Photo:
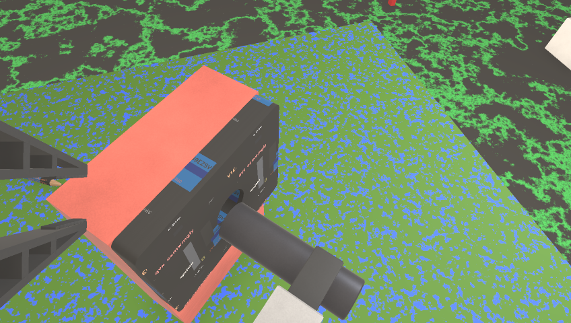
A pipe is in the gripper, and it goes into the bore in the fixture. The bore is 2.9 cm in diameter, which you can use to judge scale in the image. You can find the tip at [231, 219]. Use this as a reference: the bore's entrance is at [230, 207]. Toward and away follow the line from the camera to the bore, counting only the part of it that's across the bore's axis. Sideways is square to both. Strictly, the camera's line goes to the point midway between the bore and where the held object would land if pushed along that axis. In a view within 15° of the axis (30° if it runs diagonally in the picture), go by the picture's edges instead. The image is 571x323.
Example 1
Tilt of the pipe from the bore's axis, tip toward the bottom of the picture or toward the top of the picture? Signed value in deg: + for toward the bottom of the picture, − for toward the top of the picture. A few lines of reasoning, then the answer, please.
Tip at [231, 219]
50 mm back along its center line: [291, 259]
If it were straight, that would be at [292, 257]
The difference has a component of 1.7 px toward the bottom of the picture
At about 1.55 px/mm, that's 1.7 / 1.55 = 1.1 mm
Its tail end leans asin(1.1 / 50) = 1° that way, so its tip points toward the top of the picture
Answer: -1

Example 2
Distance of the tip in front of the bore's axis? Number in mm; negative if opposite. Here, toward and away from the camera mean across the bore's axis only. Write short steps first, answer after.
Tip at [231, 219], bore at [230, 207]
Gap along the axis ≈ 1.9 mm
Pushed straight in, it lands at [229, 218]
Its miss has a component of 4.7 px away from the viewer
Scale that way ≈ 0.5 px/mm
Offset = 4.7 / 0.5 = 9.4 mm
Answer: -9.4

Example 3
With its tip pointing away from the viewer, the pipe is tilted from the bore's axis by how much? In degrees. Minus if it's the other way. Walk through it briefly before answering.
If it were straight, the pipe would be seen about 71° from end-on
It's seen about 71° from end-on
Its tail end leans 71 - 71 = 0°
Answer: 0

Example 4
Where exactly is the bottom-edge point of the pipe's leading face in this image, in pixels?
[220, 237]

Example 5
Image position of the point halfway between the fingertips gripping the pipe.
[326, 263]

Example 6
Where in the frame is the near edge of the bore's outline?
[224, 203]

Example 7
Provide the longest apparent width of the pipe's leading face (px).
41 px

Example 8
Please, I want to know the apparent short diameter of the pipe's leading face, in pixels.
13 px

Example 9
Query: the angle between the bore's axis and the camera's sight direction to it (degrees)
69°

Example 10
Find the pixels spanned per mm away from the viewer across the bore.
0.5

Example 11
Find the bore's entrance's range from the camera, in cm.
24.9 cm

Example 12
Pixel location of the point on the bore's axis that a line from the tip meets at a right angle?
[233, 208]

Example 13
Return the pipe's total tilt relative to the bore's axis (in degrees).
2°
